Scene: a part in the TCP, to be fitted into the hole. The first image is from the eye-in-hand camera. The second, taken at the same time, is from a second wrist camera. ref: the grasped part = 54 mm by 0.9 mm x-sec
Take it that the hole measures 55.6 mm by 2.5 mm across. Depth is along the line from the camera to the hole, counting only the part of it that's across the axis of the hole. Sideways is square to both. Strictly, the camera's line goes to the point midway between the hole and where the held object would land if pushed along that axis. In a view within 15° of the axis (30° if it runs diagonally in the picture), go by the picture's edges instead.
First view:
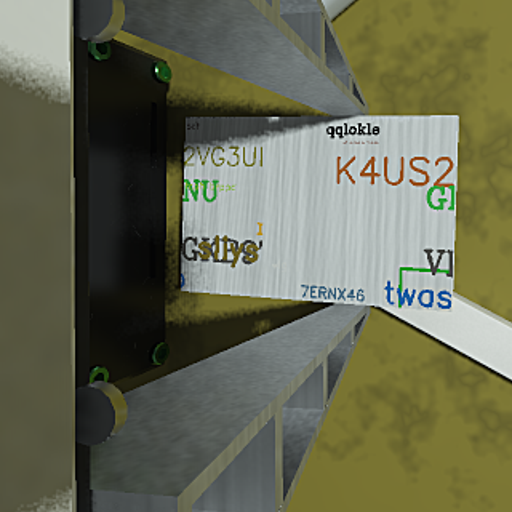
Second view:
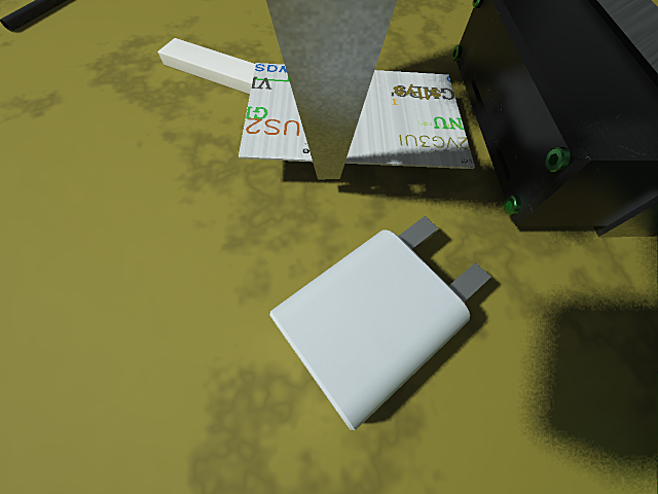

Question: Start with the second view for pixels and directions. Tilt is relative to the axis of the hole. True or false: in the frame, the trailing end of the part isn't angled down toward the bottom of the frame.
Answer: True

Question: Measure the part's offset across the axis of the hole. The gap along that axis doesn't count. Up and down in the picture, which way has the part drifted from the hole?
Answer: Up

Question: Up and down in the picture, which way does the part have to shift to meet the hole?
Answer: Down

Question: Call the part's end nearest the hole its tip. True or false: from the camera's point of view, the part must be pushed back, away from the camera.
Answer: False

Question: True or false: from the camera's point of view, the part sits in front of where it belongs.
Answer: False
